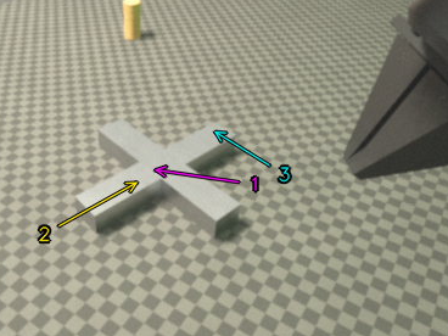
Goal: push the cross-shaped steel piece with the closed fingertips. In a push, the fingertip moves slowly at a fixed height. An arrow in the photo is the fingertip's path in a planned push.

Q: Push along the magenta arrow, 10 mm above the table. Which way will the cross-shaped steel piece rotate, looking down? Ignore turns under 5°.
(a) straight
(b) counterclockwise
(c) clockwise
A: a
